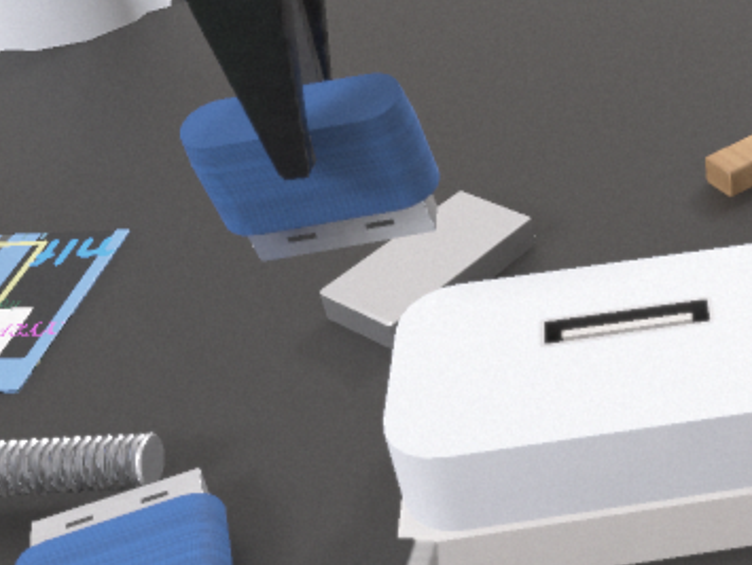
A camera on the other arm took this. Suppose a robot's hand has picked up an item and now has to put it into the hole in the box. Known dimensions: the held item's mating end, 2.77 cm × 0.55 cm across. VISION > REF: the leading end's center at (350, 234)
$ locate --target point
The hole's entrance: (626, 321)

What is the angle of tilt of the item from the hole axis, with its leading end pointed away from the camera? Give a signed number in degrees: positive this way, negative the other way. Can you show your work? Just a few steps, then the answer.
Leading end at (350, 234)
10 mm back along its center line: (329, 191)
If it were straight, that would be at (336, 182)
The difference has a component of 6.3 px towards the camera
At about 3.43 px/mm, that's 6.3 / 3.43 = 1.8 mm
Its tail end leans asin(1.8 / 10) = 10° that way, so its leading end points away from the camera
Answer: +10

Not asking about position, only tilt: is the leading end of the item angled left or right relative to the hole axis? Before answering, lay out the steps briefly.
Leading end at (350, 234)
10 mm back along its center line: (329, 191)
If it were straight, that would be at (336, 182)
The difference has a component of 7.3 px left
At about 6.77 px/mm, that's 7.3 / 6.77 = 1.1 mm
Its tail end leans asin(1.1 / 10) = 6° that way, so its leading end points right
Answer: right
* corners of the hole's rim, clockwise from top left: (544, 321), (706, 298), (710, 321), (544, 344)
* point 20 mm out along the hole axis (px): (612, 227)
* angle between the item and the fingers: 12 degrees
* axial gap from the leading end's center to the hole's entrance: 26.1 mm
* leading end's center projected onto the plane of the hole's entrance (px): (385, 359)
